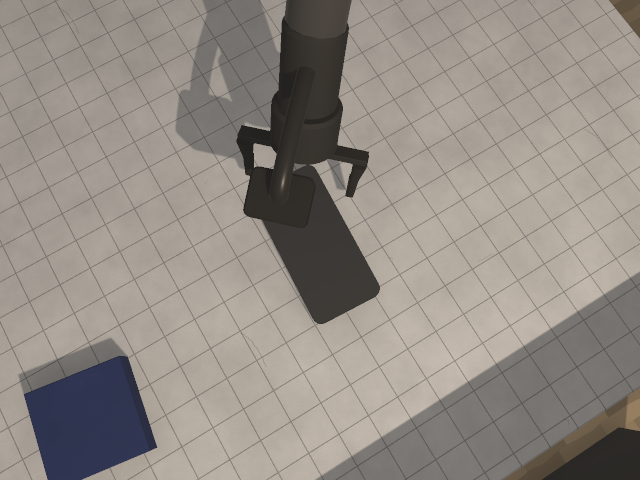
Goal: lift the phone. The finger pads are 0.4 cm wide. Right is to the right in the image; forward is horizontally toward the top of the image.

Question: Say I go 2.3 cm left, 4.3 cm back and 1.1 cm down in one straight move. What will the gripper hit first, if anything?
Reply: The phone
